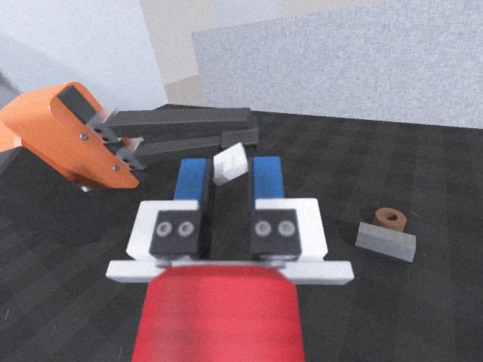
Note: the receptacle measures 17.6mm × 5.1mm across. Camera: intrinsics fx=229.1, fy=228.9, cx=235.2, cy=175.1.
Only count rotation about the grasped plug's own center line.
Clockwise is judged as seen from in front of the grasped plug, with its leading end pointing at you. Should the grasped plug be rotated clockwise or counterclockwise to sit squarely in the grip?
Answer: Counterclockwise

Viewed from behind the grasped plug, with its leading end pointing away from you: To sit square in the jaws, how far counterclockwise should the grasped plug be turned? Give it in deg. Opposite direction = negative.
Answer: -25

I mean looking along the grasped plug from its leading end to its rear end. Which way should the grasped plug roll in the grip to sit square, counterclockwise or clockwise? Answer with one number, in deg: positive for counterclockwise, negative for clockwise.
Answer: 25

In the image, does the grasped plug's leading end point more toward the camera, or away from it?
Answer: Away

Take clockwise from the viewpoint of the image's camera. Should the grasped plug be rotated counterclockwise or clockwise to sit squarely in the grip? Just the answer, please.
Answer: Clockwise
